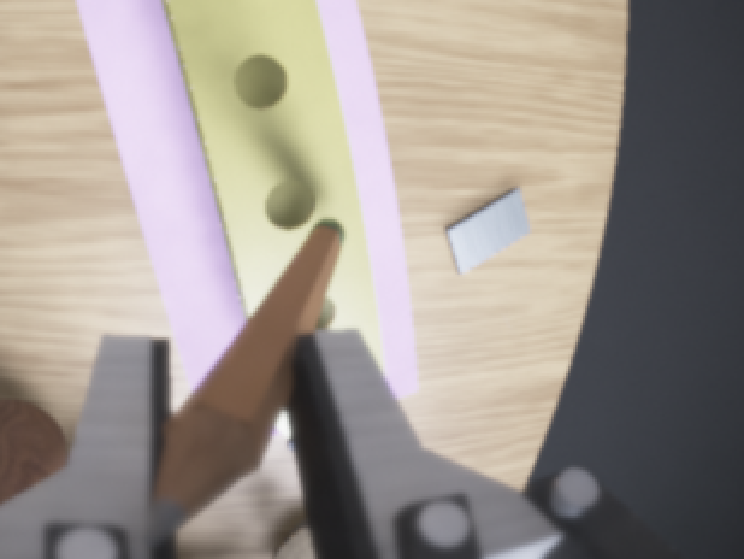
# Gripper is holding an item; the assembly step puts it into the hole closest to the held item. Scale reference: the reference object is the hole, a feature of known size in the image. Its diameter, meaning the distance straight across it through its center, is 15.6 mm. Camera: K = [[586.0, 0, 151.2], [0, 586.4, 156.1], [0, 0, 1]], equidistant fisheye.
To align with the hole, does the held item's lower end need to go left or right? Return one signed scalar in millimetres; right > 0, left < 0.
-10
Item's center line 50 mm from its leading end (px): (307, 275)
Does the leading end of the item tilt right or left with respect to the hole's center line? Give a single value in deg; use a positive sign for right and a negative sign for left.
22
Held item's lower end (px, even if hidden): (328, 234)
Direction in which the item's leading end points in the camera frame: [0.37, -0.04, 0.93]
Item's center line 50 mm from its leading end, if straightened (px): (394, 308)
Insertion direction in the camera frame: [0.00, -0.19, 0.98]
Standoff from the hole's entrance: 9 mm
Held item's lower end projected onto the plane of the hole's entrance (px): (320, 225)
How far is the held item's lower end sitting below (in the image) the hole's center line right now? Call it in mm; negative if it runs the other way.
6
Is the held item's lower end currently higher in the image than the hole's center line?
No
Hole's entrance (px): (290, 205)
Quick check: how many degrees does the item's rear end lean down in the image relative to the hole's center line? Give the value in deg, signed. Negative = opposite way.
-8
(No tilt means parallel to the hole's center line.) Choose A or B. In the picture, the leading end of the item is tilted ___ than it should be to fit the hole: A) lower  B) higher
A
